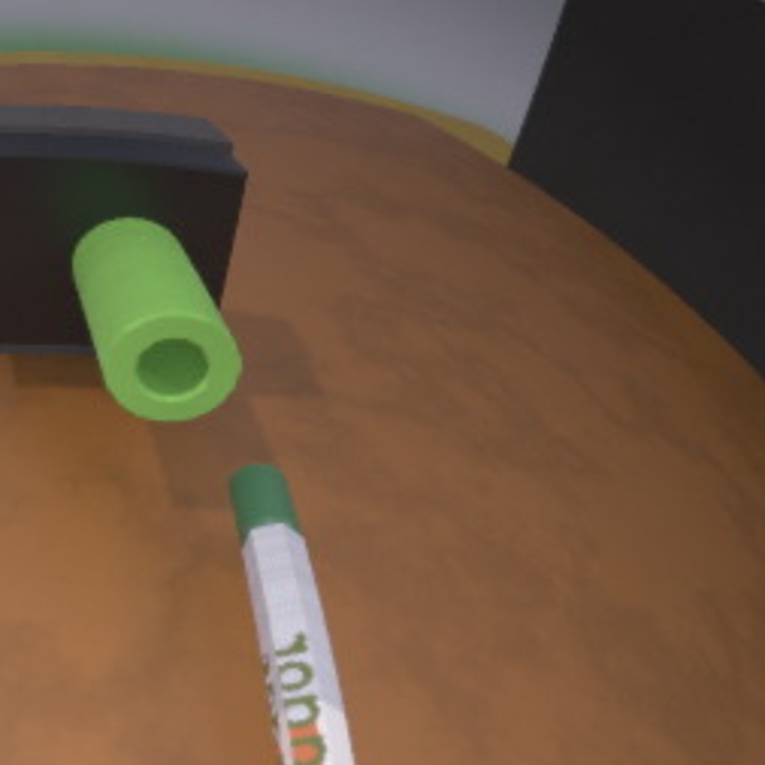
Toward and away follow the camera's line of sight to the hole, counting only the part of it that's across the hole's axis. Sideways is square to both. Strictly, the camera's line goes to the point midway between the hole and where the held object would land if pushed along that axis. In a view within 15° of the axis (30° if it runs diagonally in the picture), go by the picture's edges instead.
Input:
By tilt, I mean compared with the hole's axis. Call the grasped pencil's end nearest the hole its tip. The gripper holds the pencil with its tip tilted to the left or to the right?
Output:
The tip is tilted to the right.

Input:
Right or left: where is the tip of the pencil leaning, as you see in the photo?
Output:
right

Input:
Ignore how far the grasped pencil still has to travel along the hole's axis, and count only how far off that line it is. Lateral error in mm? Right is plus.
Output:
5.7 mm

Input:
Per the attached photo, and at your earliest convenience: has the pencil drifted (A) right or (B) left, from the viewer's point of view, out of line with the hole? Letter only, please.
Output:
A

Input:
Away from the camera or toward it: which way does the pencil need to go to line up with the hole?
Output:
toward
